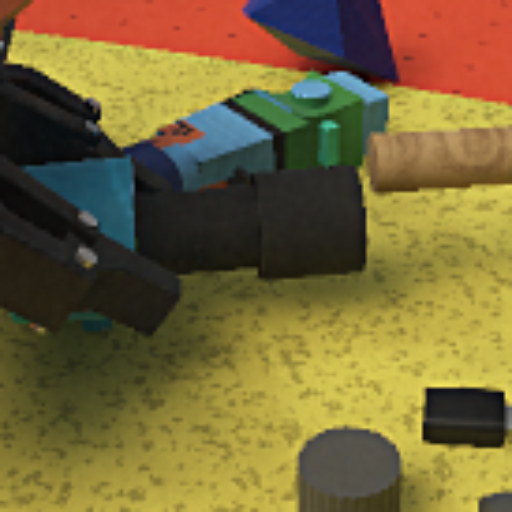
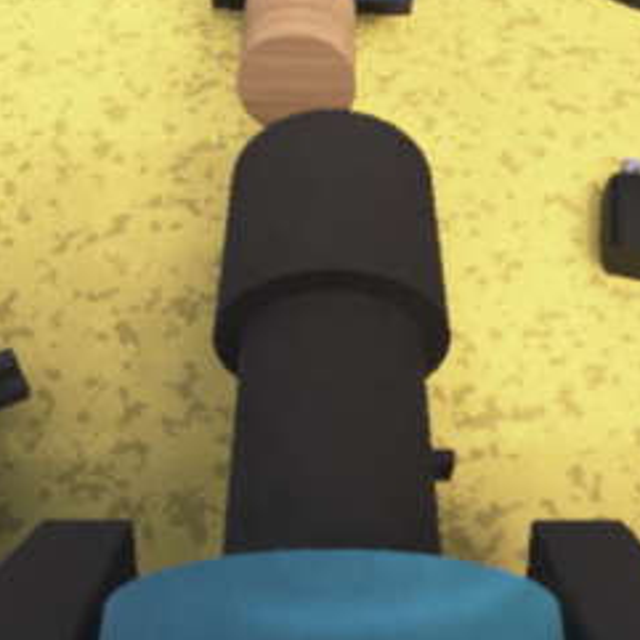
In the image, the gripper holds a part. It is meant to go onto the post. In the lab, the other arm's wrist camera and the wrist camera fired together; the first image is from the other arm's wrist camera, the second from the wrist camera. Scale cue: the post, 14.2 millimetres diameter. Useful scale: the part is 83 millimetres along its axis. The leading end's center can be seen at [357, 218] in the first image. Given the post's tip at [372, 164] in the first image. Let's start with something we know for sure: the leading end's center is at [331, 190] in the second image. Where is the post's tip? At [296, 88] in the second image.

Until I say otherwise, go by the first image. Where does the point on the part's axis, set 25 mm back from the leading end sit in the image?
[253, 227]
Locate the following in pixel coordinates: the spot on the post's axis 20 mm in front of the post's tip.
[289, 170]
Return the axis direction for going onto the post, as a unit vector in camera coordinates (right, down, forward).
[0.98, -0.08, 0.17]
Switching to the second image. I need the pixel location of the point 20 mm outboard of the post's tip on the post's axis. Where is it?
[290, 209]
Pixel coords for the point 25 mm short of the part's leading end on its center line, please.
[331, 352]
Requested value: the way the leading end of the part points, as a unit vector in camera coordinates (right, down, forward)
[0.00, -0.81, 0.59]
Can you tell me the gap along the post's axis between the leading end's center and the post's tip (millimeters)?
4 mm
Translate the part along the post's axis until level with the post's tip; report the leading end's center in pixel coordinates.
[331, 167]
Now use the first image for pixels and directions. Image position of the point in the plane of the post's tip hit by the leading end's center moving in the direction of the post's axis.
[375, 217]
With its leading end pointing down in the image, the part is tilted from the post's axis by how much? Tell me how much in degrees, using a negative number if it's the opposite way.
0
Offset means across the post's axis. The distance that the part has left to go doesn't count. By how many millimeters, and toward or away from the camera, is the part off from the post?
2 mm away from the camera.
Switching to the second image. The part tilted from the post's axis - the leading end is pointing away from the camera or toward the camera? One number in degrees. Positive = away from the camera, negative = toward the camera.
0
